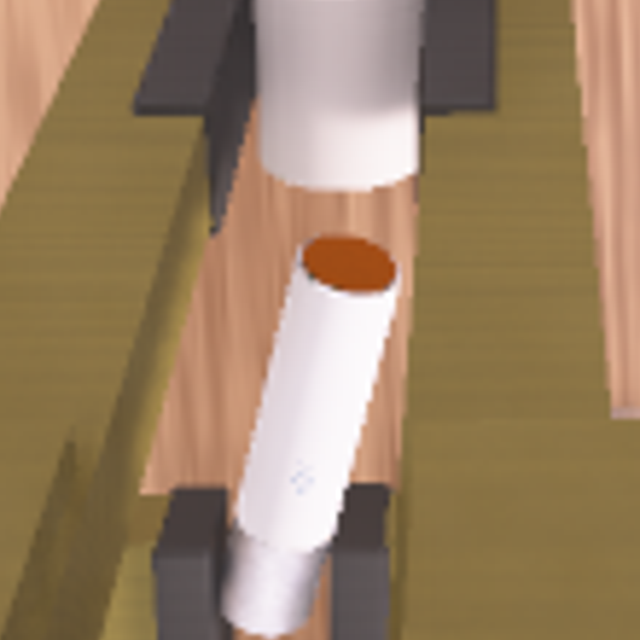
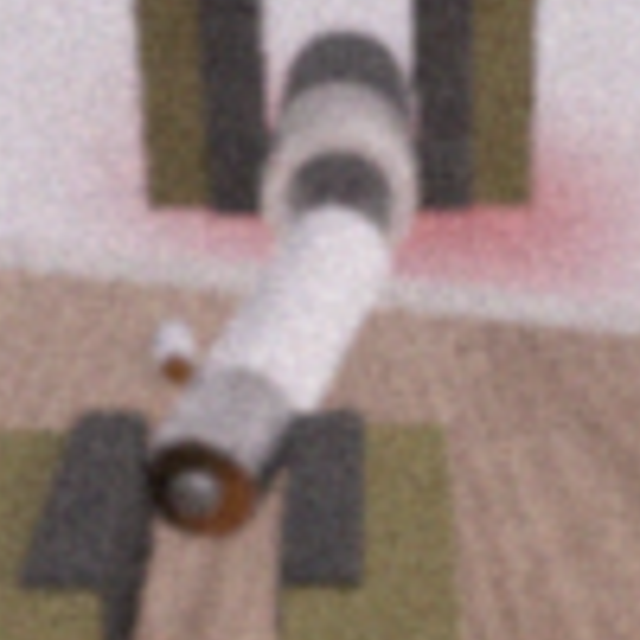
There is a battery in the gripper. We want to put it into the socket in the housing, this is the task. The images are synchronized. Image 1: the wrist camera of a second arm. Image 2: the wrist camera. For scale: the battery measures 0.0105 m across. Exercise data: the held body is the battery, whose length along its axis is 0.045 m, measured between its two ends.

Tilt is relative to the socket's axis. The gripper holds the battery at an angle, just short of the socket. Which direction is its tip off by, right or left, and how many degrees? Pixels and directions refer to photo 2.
Right, 13 degrees
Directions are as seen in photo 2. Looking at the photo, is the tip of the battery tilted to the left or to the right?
To the right.
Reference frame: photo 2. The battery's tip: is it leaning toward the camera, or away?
toward
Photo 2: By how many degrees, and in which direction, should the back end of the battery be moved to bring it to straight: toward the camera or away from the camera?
9°, toward the camera
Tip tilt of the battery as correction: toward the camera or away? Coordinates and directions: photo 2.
As correction, the tip should be tilted 9° away from the camera.
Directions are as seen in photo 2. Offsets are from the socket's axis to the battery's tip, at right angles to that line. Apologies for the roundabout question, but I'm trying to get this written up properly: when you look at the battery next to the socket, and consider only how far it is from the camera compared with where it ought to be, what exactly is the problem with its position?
It's too far from the camera
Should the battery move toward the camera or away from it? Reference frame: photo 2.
toward
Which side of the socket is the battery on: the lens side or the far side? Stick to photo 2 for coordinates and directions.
the far side
